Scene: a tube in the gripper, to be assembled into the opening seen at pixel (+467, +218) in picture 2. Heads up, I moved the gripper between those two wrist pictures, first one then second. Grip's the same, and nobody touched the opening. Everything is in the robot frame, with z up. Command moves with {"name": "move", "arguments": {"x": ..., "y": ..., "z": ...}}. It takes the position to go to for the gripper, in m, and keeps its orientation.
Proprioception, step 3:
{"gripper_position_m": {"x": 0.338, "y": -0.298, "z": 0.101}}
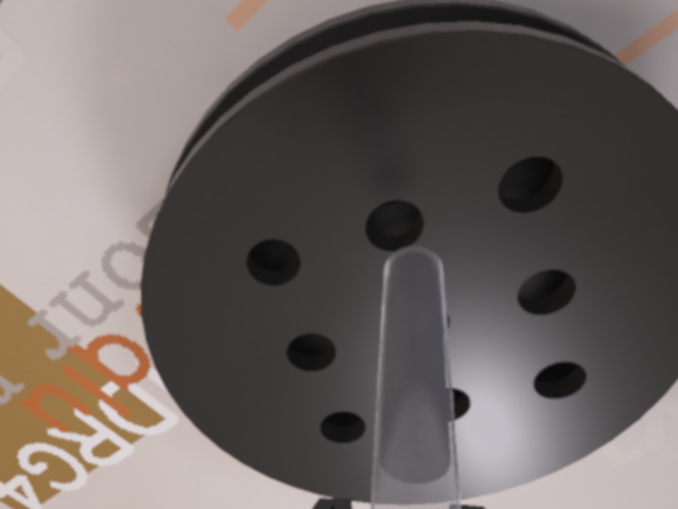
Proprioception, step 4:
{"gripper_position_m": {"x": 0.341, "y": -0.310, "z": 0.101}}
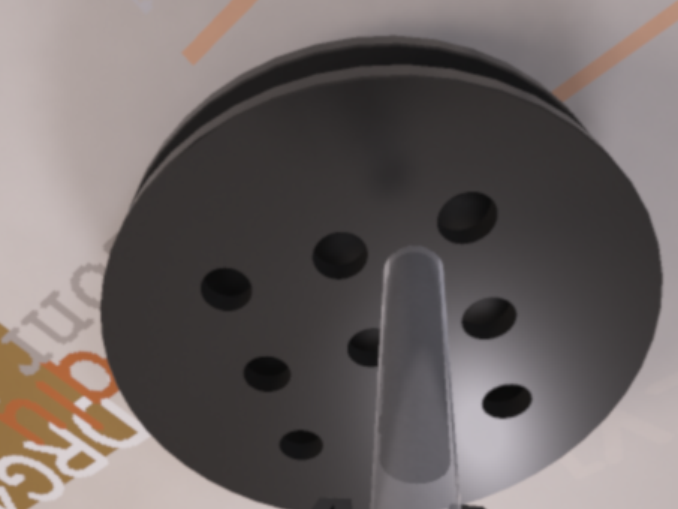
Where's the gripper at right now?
{"x": 0.341, "y": -0.310, "z": 0.101}
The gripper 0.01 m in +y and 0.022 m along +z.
{"name": "move", "arguments": {"x": 0.341, "y": -0.300, "z": 0.123}}
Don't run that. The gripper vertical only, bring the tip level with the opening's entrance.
{"name": "move", "arguments": {"x": 0.341, "y": -0.310, "z": 0.083}}
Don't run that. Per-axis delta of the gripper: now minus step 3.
{"x": 0.003, "y": -0.012, "z": 0.000}
